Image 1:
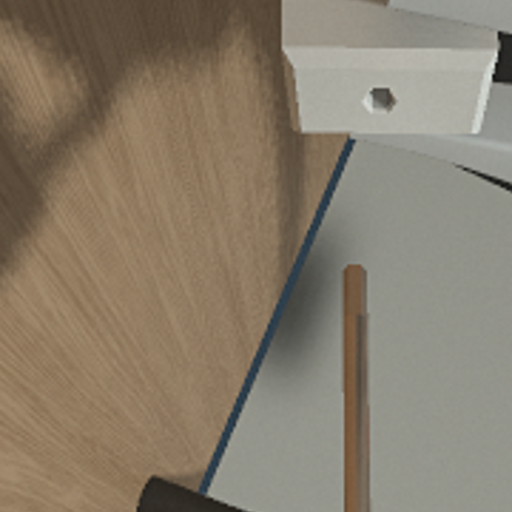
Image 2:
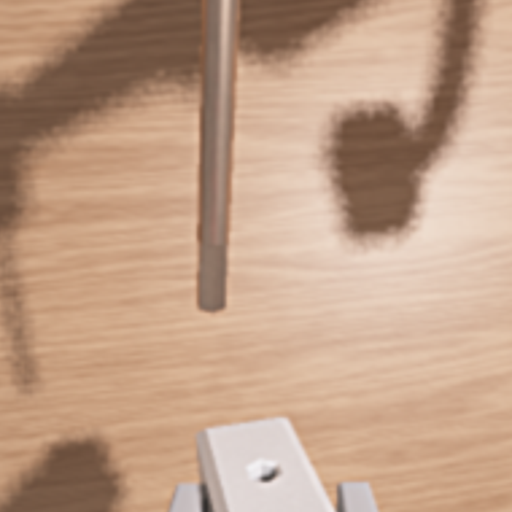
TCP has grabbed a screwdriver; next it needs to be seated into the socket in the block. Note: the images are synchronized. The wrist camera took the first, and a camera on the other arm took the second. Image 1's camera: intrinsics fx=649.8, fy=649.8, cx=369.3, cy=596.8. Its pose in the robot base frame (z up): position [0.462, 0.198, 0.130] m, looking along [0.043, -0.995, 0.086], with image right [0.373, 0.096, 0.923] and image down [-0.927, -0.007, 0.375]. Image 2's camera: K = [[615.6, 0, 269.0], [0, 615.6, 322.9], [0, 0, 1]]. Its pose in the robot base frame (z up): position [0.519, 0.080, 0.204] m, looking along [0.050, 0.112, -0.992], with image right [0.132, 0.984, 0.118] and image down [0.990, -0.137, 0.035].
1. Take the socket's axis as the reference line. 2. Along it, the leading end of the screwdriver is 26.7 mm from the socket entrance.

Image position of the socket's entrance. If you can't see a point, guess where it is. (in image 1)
(379, 101)
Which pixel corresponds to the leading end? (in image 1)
(354, 270)
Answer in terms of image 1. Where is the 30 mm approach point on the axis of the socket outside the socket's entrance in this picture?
(379, 268)
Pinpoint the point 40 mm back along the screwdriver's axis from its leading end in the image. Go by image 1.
(357, 483)
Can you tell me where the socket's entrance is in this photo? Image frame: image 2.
(264, 470)
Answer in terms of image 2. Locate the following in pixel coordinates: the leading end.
(210, 308)
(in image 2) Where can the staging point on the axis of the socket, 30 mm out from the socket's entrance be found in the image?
(258, 292)
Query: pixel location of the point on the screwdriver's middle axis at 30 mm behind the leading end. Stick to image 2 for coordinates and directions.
(218, 85)
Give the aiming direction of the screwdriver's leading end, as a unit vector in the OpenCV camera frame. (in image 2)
[-0.07, 0.91, 0.40]
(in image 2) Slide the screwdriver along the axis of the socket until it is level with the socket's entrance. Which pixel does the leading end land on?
(221, 461)
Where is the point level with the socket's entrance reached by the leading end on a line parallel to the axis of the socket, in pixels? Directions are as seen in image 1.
(355, 128)
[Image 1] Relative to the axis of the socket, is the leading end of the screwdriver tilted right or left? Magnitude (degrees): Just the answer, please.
left, 1.0°
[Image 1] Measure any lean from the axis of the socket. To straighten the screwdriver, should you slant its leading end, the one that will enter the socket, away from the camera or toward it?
toward
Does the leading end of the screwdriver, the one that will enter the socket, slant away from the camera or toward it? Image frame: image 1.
away
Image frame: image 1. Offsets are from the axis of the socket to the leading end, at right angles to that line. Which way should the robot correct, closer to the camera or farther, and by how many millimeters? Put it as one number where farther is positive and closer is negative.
-6 mm
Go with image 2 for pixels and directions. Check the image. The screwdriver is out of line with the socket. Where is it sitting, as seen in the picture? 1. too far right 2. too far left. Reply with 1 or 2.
2
